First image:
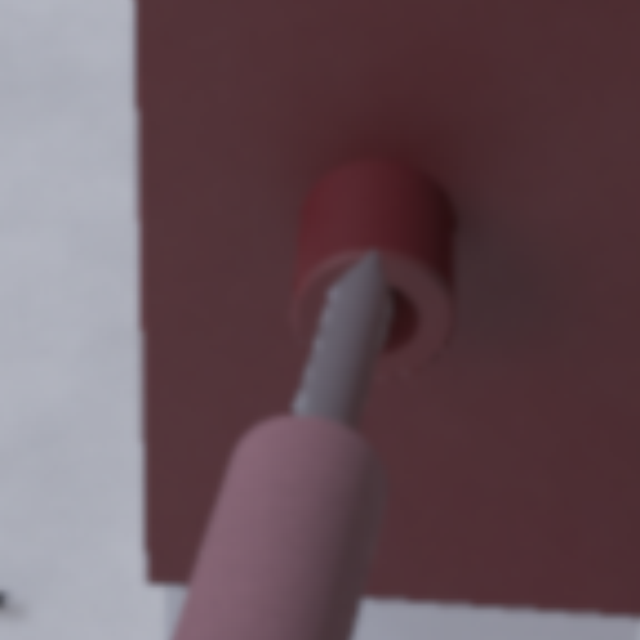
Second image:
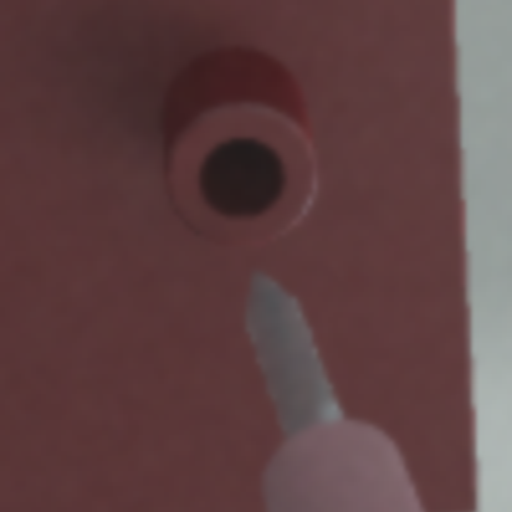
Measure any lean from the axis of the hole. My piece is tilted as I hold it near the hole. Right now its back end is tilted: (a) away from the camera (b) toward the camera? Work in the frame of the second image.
a
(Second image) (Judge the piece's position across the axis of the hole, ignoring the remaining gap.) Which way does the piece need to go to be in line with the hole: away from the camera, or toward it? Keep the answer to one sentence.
It needs to go toward the camera.
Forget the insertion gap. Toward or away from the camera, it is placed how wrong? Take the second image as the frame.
Too far away from the camera
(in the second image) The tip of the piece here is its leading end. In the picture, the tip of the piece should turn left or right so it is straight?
right
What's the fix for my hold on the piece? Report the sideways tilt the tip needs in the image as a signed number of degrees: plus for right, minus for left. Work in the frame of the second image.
7.1°
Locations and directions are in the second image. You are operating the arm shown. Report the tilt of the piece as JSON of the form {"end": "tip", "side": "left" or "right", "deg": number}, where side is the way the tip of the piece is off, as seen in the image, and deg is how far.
{"end": "tip", "side": "left", "deg": 7.1}
